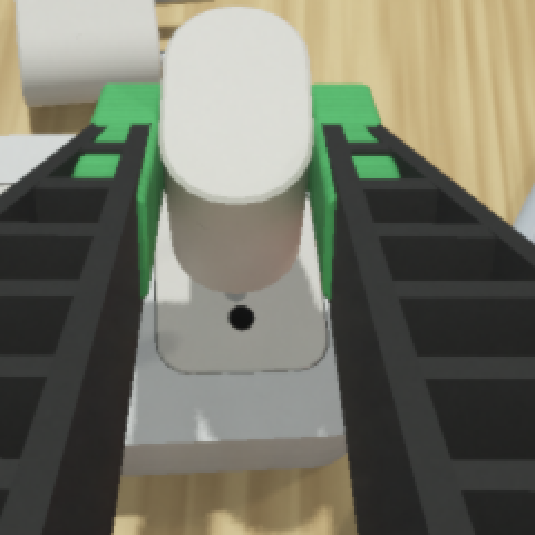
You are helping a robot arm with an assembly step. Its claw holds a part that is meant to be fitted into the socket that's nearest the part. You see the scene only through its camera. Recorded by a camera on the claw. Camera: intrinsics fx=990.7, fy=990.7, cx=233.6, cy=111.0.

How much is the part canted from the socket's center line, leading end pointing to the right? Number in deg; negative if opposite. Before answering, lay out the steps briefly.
Leading end at [236, 242]
30 mm back along its center line: [236, 157]
If it were straight, that would be at [251, 157]
The difference has a component of 15.4 px to the left
At about 6.35 px/mm, that's 15.4 / 6.35 = 2.4 mm
Its upper end leans asin(2.4 / 30) = 5° that way, so its leading end points to the right
Final answer: 5
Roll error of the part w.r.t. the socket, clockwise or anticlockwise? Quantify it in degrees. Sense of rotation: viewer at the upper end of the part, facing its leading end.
Clockwise, 4°
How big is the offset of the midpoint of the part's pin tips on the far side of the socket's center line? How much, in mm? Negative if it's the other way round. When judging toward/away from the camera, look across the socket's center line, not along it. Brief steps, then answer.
Leading end at [236, 242], socket at [238, 270]
Gap along the axis ≈ 11.0 mm
Pushed straight in, it lands at [231, 268]
Its miss has a component of 1.2 px further from the camera
Scale that way ≈ 4.78 px/mm
Offset = 1.2 / 4.78 = 0.3 mm
Final answer: 0.3
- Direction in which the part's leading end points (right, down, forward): [0.00, 0.56, 0.83]
